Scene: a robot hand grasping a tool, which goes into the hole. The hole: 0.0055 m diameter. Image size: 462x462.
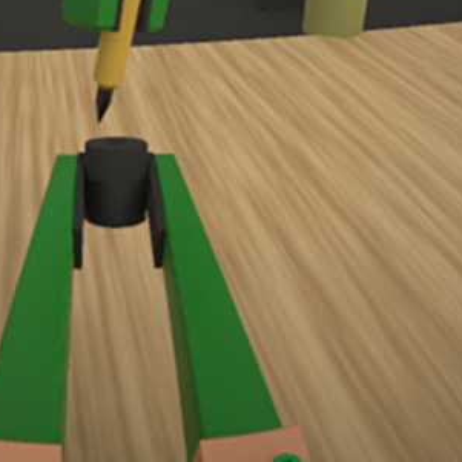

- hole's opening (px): (116, 142)
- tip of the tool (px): (98, 123)
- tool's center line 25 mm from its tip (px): (113, 47)
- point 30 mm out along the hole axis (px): (116, 41)
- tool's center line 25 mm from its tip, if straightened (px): (98, 42)
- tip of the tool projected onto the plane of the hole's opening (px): (98, 138)
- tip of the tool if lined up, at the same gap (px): (116, 126)

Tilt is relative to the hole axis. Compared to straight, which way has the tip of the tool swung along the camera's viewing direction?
Away from the camera

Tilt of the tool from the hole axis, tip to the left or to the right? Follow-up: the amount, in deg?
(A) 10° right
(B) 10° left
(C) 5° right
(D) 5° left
B

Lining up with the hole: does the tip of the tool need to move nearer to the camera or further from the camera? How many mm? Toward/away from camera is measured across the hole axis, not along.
Unclear from this view: somewhere between 9.0 mm nearer and 1.0 mm further. A closer look or another angle would help.
